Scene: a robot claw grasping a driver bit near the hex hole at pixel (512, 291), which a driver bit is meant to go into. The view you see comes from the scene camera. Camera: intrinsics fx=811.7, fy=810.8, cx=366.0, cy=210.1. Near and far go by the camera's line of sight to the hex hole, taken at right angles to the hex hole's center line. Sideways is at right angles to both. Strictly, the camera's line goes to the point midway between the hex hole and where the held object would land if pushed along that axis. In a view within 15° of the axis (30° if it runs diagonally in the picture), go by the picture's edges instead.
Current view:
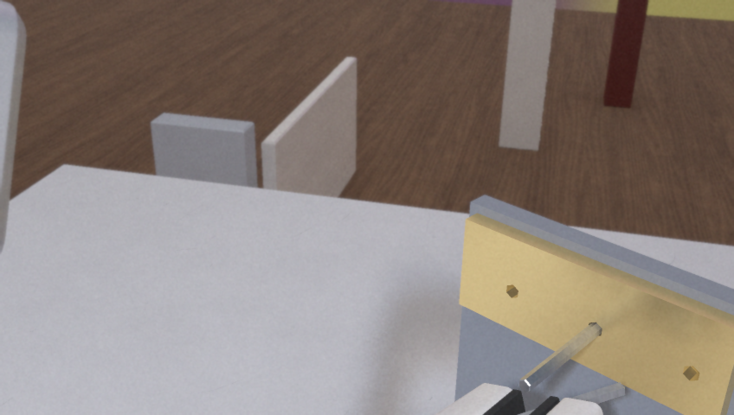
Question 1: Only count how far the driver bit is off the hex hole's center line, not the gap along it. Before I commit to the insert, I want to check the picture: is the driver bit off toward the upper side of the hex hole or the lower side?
It's off toward the lower side in the picture.
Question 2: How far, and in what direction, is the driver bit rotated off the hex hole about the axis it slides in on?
20 degrees counterclockwise
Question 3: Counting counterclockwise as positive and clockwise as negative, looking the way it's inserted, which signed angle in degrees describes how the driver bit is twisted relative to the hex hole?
20°
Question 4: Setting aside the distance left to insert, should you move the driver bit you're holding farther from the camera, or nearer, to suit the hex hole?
Farther
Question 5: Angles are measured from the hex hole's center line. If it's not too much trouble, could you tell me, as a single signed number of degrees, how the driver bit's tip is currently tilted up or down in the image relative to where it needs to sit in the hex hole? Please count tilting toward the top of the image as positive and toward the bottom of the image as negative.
-18°
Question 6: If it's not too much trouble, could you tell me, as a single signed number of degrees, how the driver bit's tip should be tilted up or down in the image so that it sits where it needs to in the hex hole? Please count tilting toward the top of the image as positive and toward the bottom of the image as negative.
+18°
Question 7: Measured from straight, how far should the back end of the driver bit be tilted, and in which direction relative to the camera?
13°, toward the camera
